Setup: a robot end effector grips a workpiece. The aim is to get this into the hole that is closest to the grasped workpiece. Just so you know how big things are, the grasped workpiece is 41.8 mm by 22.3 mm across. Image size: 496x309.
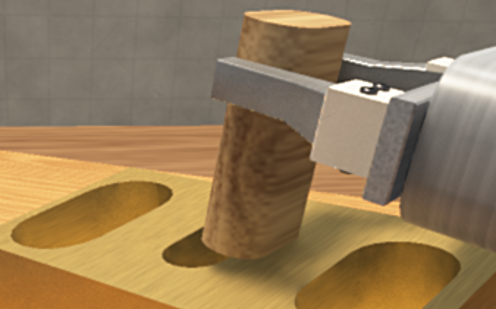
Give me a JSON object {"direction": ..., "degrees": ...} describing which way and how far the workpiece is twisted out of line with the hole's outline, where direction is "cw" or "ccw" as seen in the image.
{"direction": "ccw", "degrees": 5}

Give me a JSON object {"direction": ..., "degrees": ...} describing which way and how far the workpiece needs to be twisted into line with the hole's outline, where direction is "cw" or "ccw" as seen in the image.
{"direction": "cw", "degrees": 5}

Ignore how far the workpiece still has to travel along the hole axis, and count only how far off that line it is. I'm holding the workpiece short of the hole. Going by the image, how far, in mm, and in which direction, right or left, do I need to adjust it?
12.2 mm, left

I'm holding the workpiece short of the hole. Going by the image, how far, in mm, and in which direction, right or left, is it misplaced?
12.2 mm, right

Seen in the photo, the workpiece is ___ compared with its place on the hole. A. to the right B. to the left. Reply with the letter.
A

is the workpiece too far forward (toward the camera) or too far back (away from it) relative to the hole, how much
too far forward, 8.1 mm

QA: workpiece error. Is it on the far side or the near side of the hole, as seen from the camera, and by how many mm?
Near side, 8.1 mm

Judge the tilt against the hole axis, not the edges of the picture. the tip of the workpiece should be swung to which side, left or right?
right
